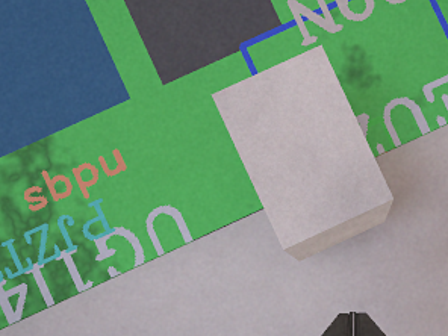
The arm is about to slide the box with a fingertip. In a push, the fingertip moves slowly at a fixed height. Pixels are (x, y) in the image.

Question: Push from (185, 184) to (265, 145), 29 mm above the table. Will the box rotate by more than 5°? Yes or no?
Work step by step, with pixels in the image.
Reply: In the image, it goes mostly right.
The center of mass is at (309, 166).
The push's line passes above the center of mass.
Pushing right, above the center of mass, turns it clockwise.
Answer: Yes
